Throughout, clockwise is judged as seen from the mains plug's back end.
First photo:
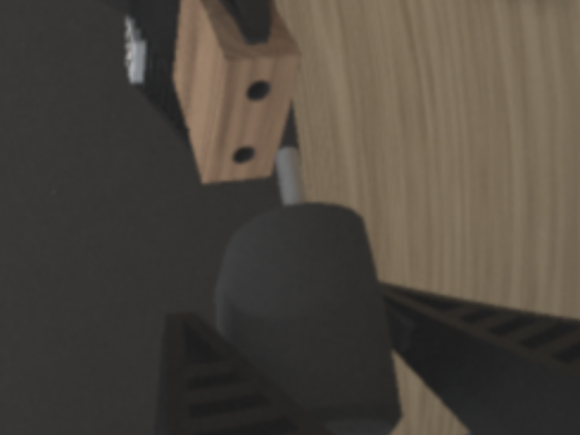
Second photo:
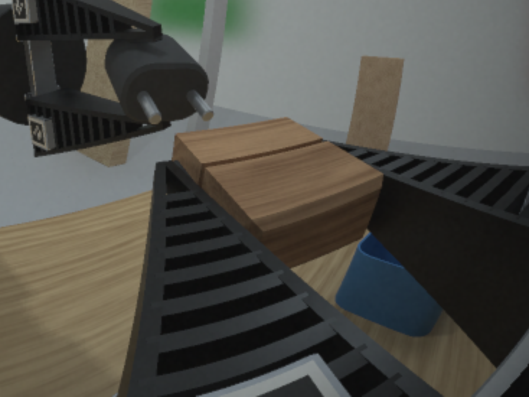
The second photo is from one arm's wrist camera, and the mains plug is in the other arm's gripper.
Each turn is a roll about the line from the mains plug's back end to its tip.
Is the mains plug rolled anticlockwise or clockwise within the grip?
anticlockwise
